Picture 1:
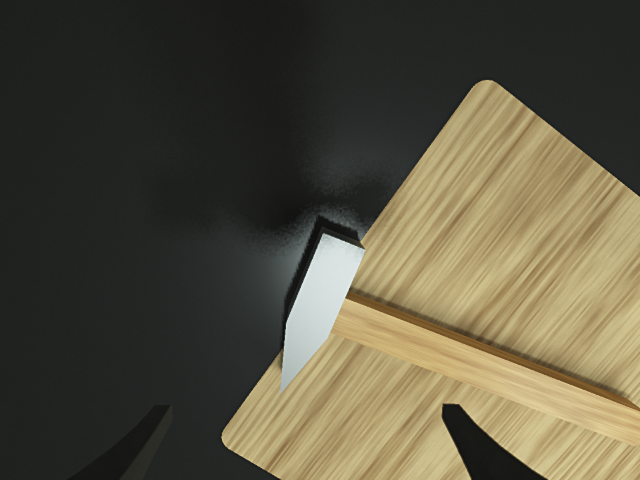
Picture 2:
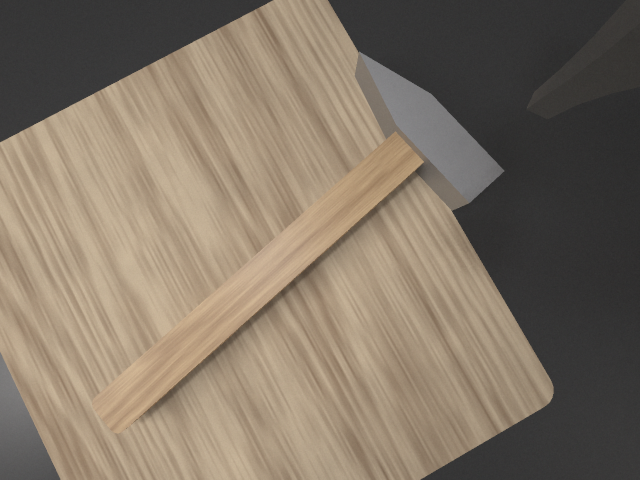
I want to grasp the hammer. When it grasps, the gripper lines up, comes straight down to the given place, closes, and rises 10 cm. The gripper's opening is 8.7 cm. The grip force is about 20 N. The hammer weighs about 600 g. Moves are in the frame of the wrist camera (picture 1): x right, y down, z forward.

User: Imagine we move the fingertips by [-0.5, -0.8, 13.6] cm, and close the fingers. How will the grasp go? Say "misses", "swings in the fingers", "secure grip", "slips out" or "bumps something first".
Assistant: bumps something first

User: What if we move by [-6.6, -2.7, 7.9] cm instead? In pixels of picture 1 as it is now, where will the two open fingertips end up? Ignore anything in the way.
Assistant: [102, 294] and [269, 294]

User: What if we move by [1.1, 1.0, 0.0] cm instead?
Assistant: [206, 443] and [475, 441]

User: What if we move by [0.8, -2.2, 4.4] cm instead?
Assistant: [228, 315] and [428, 316]

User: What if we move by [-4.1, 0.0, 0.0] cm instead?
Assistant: [44, 411] and [316, 410]

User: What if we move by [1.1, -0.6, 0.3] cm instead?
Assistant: [208, 388] and [471, 388]

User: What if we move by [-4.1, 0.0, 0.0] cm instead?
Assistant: [44, 411] and [316, 410]

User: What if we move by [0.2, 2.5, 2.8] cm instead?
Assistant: [204, 442] and [424, 441]

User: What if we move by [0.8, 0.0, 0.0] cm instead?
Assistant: [199, 411] and [468, 410]
